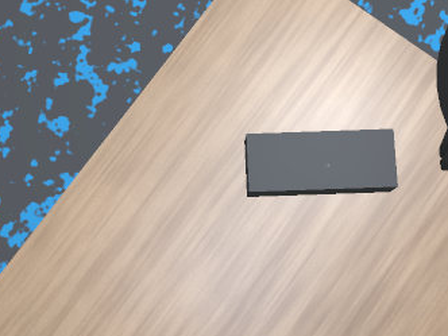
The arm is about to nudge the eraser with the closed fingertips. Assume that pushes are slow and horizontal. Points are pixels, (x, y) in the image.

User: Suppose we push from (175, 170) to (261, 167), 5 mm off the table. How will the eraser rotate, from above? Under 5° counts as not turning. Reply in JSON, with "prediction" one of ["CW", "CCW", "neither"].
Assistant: {"prediction": "neither"}
